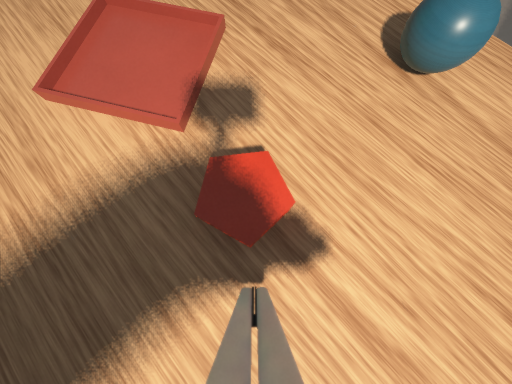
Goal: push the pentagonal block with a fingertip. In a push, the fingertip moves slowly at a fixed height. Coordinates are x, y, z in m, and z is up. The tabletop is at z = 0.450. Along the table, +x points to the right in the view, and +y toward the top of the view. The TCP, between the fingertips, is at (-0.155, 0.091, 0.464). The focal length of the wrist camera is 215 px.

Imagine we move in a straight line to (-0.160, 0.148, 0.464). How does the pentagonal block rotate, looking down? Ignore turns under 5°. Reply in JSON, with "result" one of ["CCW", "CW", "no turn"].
{"result": "no turn"}
